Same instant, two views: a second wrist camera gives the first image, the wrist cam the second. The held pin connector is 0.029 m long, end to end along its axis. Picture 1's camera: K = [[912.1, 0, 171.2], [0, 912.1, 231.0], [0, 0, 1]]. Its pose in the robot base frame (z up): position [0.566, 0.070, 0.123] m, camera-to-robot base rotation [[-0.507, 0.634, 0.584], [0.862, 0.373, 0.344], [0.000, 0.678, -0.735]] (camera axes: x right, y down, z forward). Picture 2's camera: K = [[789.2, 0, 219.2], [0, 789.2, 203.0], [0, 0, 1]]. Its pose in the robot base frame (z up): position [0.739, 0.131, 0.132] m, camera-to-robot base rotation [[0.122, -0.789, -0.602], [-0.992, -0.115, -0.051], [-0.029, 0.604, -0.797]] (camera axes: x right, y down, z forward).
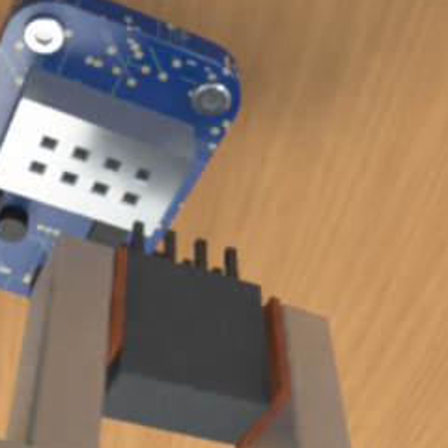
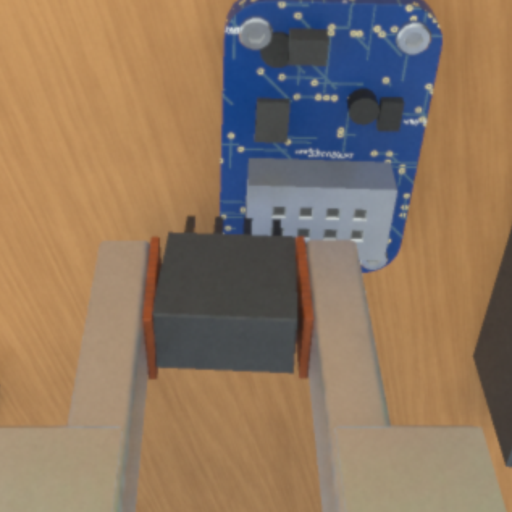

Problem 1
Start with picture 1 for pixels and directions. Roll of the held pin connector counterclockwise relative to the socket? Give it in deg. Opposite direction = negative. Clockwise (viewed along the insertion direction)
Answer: 1.5
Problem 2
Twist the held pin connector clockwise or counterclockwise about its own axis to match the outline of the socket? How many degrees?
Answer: clockwise, 1.5 degrees
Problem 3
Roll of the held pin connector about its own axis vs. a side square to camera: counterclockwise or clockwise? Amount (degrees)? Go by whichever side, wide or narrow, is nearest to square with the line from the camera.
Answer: clockwise, 24.0 degrees
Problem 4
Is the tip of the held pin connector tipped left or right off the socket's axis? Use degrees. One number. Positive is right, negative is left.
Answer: -0.7
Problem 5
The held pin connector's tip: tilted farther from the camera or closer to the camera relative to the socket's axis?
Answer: closer
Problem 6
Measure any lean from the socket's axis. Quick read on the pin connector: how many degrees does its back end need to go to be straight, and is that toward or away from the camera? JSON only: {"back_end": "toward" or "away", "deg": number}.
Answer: {"back_end": "toward", "deg": 4.1}
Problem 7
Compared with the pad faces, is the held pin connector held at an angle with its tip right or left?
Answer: left
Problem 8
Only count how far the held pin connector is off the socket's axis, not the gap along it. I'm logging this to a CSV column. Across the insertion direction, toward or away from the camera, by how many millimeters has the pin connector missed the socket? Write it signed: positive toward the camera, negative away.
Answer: -8
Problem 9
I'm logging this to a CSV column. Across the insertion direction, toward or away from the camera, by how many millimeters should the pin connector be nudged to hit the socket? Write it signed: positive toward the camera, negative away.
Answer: 8
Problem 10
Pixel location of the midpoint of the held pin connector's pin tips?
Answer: [178, 247]
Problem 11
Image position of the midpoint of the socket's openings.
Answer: [90, 172]
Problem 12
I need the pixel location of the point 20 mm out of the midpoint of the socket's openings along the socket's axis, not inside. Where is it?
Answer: [80, 265]
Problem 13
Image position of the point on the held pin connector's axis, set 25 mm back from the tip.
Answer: [180, 385]
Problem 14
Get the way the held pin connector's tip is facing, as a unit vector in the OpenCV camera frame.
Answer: [-0.01, -0.73, 0.68]
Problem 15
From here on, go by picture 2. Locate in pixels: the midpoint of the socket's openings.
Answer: [318, 224]
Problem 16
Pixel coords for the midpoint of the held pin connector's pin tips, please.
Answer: [233, 232]
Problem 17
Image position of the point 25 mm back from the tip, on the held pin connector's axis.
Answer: [225, 326]
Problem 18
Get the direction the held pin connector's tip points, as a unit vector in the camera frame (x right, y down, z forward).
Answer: [0.06, -0.55, 0.83]
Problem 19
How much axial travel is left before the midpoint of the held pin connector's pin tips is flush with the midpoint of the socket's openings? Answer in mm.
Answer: 7 mm
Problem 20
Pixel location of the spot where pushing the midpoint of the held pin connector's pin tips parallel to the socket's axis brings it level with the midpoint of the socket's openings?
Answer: [234, 209]
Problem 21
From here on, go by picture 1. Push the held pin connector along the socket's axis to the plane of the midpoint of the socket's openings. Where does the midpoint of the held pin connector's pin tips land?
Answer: [178, 218]
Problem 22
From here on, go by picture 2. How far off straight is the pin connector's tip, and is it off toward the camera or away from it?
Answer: 3.8°, away from the camera
